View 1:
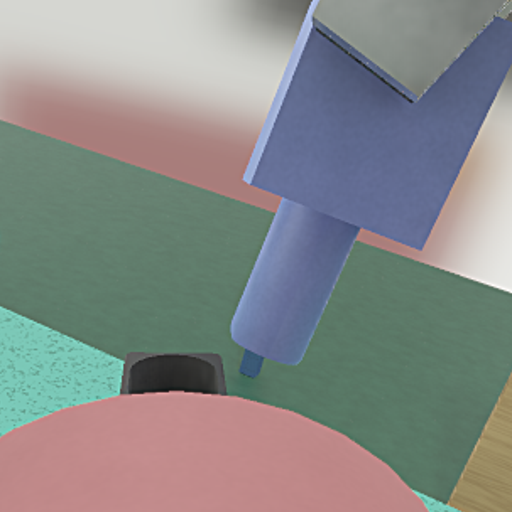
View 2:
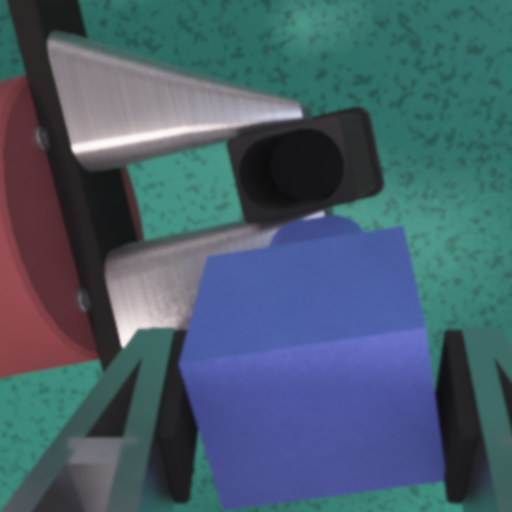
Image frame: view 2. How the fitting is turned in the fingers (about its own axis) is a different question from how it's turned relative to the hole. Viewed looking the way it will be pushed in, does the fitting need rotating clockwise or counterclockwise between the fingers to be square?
clockwise
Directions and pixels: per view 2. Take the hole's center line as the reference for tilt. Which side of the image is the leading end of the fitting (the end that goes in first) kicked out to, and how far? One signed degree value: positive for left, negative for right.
12°
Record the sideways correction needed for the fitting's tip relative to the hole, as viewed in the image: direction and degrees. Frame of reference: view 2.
Right, 12°
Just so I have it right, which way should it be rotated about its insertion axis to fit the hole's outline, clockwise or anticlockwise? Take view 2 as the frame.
Anticlockwise
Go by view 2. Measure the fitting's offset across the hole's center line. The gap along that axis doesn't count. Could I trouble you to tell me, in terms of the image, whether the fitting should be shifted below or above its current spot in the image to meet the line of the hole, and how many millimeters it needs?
Above, 13.7 mm
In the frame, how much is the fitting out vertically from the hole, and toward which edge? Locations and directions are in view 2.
13.7 mm, toward the bottom edge
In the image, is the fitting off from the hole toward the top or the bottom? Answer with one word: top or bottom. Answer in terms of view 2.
bottom
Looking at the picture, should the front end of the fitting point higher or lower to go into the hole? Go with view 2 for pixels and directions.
lower
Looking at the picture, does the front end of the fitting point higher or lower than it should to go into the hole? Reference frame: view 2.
higher
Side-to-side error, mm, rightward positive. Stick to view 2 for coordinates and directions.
6.5 mm
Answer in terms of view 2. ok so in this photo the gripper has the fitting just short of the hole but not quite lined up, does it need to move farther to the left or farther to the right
farther to the left
